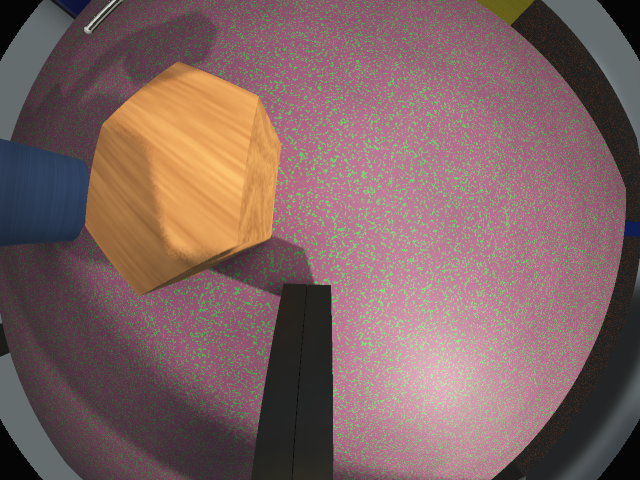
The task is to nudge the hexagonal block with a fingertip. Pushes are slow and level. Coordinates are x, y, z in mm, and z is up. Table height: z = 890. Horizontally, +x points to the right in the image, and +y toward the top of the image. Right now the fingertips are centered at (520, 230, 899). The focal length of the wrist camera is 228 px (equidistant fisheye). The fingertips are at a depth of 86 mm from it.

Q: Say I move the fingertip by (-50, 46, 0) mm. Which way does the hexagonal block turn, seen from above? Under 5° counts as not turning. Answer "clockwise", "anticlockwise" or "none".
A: none
